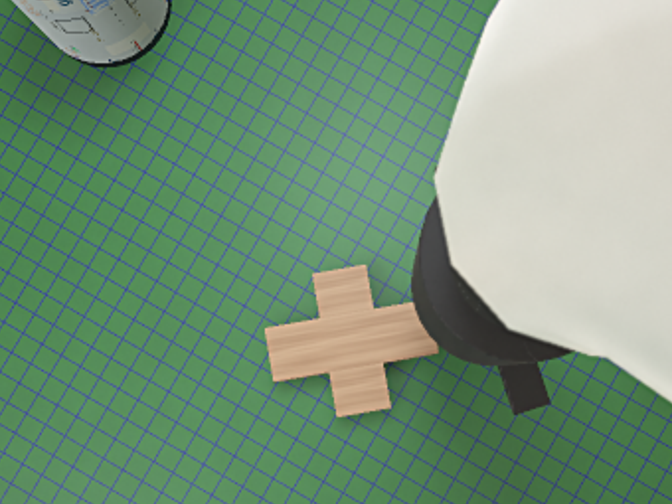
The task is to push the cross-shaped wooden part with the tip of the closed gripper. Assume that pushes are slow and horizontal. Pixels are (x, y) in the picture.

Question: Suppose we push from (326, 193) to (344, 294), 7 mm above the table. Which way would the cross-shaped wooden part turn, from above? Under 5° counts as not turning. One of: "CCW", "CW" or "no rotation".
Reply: no rotation
